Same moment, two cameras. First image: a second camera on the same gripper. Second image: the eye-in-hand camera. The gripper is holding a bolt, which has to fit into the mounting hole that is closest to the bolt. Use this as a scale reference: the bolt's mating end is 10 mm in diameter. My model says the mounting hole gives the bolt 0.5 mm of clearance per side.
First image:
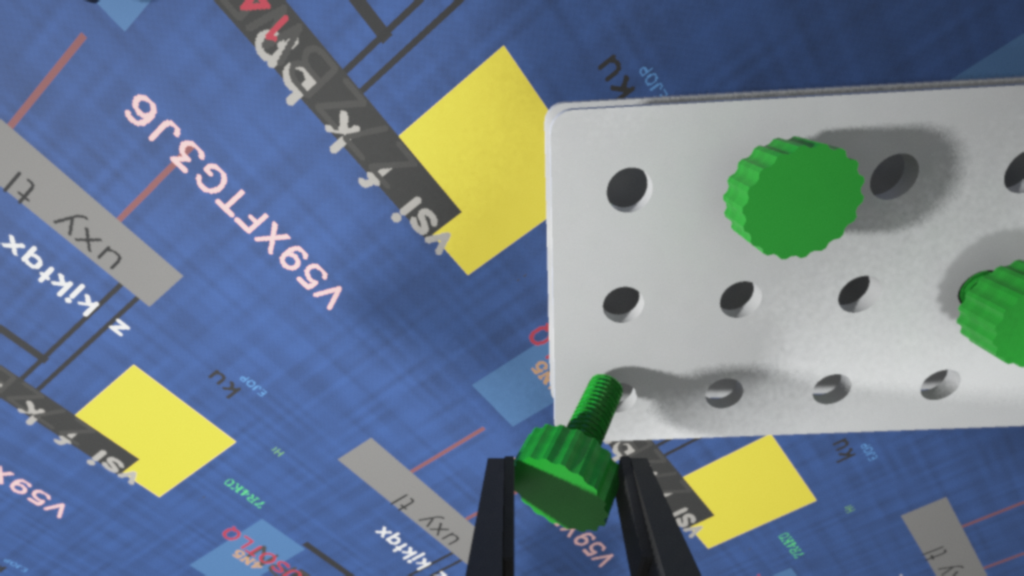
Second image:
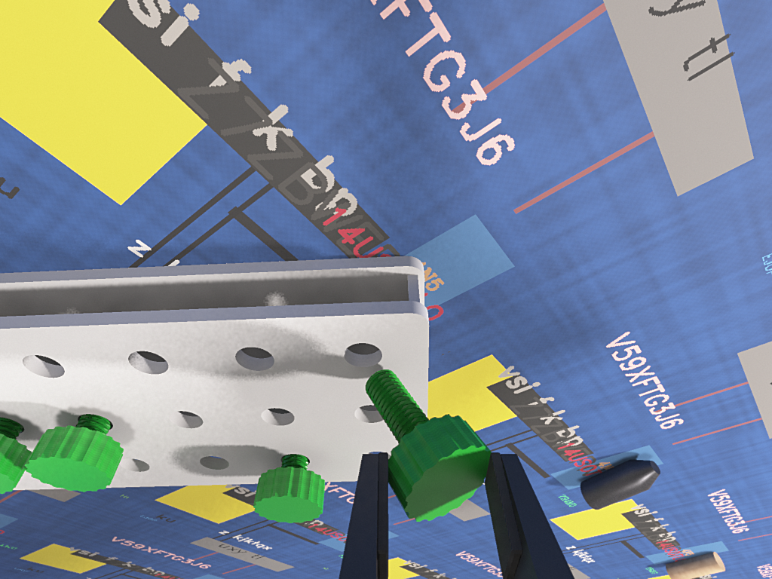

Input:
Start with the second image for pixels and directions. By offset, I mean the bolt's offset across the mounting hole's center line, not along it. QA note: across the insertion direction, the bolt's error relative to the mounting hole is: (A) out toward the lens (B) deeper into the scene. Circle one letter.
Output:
B
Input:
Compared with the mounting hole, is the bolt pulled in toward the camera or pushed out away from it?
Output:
Pushed out
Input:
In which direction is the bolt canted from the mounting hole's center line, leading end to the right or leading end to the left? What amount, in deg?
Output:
26° left
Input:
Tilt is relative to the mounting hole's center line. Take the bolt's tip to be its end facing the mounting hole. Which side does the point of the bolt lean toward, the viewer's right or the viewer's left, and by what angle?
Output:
The viewer's left, 26°
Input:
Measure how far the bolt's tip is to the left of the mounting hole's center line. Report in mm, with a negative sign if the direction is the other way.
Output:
-5.0
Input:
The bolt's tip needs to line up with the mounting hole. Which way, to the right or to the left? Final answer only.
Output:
left
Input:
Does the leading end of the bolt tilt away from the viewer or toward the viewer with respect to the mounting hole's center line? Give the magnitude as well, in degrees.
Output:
11° away
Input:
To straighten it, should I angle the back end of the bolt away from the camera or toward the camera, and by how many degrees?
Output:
Away from the camera, 11 degrees
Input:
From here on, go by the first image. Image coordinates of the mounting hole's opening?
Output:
[618, 397]
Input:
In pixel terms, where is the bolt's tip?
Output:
[606, 386]
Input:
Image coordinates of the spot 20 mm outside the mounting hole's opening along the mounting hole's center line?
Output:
[633, 447]
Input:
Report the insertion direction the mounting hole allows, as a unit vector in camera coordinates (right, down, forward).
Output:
[0.00, -0.43, 0.90]
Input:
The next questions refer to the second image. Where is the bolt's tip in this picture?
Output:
[379, 382]
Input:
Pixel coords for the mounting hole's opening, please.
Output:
[362, 355]
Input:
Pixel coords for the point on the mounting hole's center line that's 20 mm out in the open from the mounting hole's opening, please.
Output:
[360, 418]
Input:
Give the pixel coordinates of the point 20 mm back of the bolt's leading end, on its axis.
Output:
[414, 432]
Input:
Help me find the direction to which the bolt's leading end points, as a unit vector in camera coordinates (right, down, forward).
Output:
[-0.45, -0.49, 0.74]
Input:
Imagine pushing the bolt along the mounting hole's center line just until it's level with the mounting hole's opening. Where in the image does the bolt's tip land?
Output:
[379, 370]
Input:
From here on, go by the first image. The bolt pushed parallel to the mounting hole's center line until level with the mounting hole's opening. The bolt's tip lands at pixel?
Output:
[604, 377]
